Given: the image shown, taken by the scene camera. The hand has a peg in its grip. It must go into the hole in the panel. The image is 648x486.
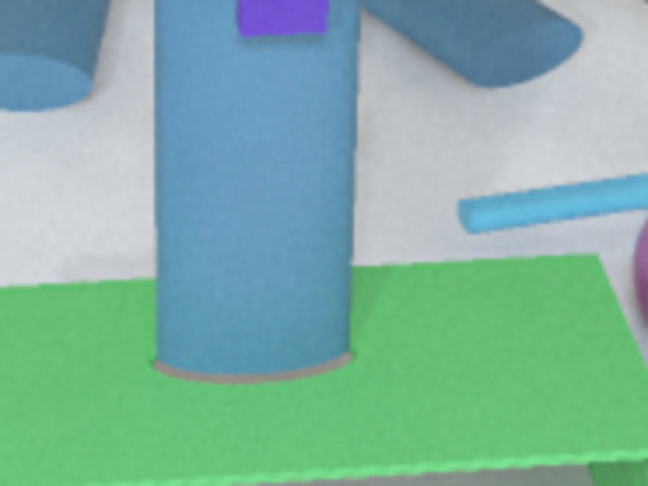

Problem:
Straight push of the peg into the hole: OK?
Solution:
Yes. It's lined up and straight, so guide it straight in.
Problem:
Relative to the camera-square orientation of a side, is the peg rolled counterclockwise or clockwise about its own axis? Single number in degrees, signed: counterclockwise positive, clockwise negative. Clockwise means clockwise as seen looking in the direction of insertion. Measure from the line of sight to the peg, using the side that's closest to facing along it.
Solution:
+8
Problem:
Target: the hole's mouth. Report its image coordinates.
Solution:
[253, 354]
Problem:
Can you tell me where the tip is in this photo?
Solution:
[253, 349]
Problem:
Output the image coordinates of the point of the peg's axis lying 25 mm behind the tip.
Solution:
[254, 244]
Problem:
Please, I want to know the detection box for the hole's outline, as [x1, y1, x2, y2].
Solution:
[153, 328, 352, 381]
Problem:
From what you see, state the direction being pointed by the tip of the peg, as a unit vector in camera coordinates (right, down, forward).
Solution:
[0.00, 0.89, 0.46]
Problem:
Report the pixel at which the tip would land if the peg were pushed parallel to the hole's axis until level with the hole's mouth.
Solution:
[253, 354]
